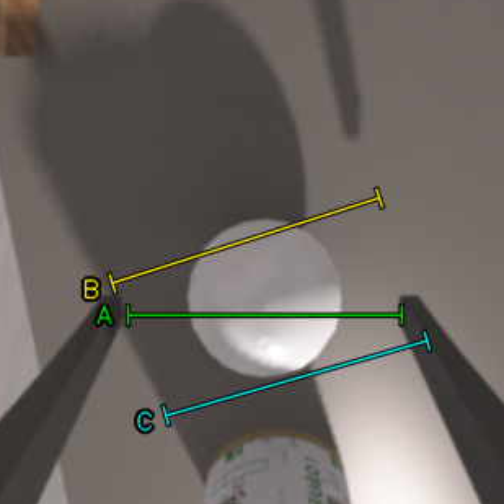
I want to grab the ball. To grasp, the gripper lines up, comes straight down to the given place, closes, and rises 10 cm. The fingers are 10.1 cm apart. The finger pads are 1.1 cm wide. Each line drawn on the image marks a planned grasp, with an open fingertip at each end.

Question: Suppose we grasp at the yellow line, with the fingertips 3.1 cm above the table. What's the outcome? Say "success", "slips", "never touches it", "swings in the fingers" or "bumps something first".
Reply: slips
